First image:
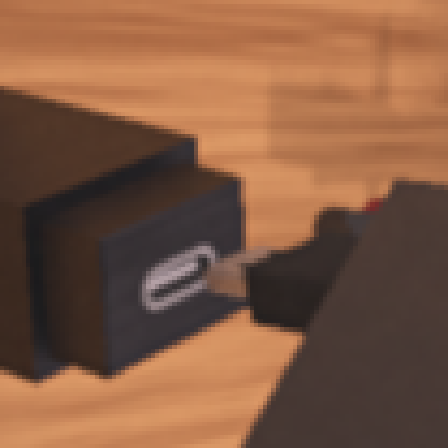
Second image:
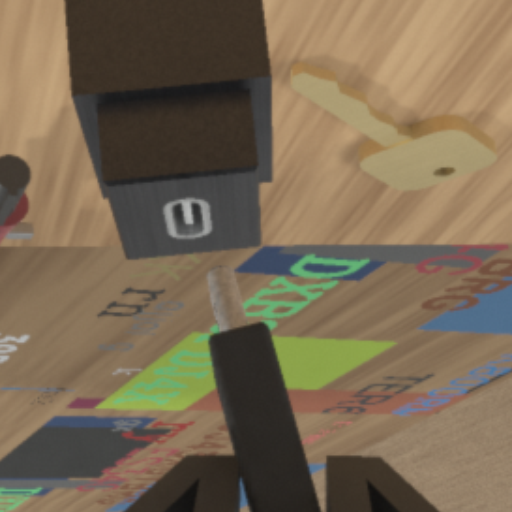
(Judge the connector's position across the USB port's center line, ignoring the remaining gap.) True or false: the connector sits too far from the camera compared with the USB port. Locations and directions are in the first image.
False
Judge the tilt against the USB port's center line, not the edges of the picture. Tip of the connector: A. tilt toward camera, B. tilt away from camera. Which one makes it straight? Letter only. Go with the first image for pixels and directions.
A
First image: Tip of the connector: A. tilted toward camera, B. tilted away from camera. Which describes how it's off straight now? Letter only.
B
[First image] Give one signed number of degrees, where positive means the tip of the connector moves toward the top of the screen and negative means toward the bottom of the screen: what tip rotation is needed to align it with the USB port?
5
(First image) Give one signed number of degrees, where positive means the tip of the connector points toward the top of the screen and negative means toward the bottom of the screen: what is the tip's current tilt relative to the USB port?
-5
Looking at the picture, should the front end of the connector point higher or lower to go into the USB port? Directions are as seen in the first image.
higher
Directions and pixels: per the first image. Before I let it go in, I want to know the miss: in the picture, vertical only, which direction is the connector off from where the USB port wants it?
Up
